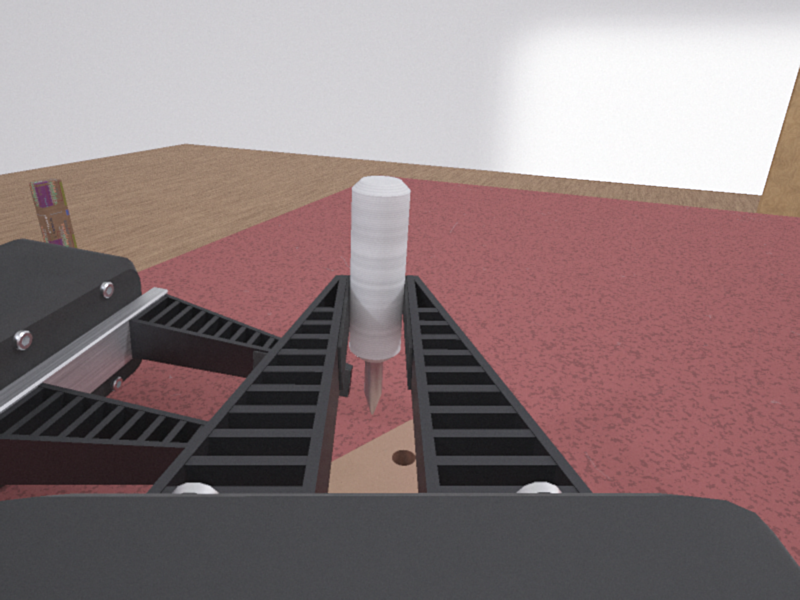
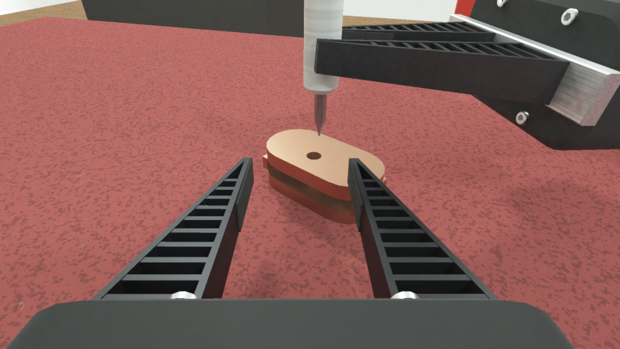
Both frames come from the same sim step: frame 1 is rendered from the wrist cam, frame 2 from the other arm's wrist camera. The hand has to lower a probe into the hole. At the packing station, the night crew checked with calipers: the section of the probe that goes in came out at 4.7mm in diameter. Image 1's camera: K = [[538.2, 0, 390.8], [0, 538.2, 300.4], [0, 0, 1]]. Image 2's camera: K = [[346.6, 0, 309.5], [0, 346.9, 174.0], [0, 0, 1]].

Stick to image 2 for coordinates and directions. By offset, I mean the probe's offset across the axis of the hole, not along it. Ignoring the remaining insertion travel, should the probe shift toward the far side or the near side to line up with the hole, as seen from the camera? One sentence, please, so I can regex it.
It should shift toward the far side.
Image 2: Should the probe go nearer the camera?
No
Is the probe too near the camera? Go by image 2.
Yes
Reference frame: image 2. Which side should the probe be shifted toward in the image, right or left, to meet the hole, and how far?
Left, 2.0 mm
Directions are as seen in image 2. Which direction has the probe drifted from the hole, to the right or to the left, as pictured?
It has drifted to the right.
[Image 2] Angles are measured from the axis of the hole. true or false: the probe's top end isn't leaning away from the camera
false
